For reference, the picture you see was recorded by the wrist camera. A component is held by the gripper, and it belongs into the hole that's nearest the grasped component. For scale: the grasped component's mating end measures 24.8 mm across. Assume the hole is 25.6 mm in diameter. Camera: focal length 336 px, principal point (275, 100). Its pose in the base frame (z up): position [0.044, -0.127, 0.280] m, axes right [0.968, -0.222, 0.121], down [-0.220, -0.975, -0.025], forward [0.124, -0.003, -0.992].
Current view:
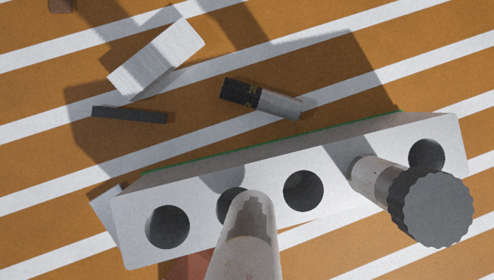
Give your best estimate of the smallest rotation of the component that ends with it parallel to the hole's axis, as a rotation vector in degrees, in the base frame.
[1, 5, 0]

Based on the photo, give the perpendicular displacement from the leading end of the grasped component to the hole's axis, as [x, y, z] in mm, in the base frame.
[-8.3, -1.5, 0.0]

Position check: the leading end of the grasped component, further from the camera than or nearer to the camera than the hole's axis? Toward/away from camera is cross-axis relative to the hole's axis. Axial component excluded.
Nearer

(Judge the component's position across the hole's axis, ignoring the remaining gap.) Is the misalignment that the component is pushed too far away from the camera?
No

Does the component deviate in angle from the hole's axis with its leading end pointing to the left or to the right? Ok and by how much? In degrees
Right, 5 degrees

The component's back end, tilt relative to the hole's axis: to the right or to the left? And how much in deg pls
Left, 5 degrees

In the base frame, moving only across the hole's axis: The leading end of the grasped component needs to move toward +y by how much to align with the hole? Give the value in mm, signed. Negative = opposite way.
-1

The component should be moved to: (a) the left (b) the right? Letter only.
a

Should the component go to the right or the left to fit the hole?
It should go to the left.

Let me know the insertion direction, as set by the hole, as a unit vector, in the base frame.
[0.00, 0.00, -1.00]

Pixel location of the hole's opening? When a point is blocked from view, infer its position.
(237, 208)

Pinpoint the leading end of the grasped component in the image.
(252, 212)

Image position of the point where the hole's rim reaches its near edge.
(235, 187)

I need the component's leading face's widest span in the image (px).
42 px

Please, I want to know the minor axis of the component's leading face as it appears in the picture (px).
41 px

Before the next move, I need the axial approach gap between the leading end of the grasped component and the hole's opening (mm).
19 mm

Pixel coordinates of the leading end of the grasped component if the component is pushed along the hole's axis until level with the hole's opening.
(250, 202)
